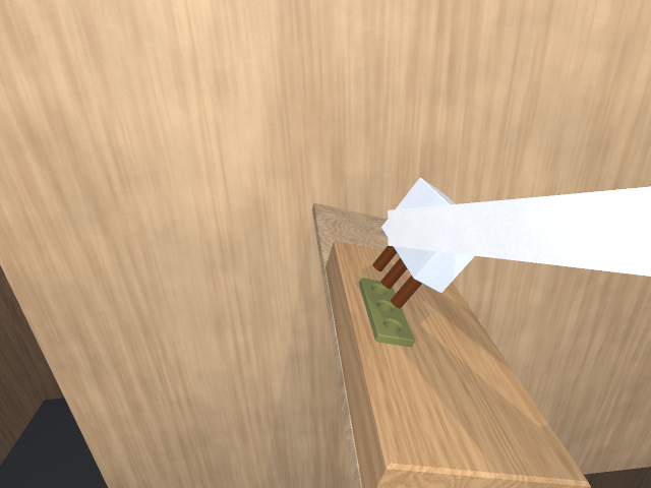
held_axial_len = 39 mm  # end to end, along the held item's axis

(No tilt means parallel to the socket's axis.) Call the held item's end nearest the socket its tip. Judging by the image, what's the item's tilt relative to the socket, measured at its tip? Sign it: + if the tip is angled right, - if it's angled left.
-17°
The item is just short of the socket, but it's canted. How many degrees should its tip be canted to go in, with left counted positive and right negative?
-17°
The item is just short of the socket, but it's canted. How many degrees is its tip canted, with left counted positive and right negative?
+17°
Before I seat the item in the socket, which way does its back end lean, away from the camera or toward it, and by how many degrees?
Away from the camera, by 9 degrees.
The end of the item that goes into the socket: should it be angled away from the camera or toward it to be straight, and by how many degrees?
Away from the camera, 9°
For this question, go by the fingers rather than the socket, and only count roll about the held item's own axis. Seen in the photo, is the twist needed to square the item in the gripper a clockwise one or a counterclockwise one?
It's a counterclockwise twist.
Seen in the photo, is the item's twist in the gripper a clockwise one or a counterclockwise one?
It's a clockwise twist.
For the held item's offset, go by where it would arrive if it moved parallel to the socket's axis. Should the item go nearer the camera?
No
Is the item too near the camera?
Yes
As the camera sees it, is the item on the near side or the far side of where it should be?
the near side
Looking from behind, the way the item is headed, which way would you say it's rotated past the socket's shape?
Counterclockwise.
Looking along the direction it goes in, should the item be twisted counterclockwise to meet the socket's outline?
No.
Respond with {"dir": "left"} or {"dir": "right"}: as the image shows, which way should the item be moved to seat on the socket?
{"dir": "right"}
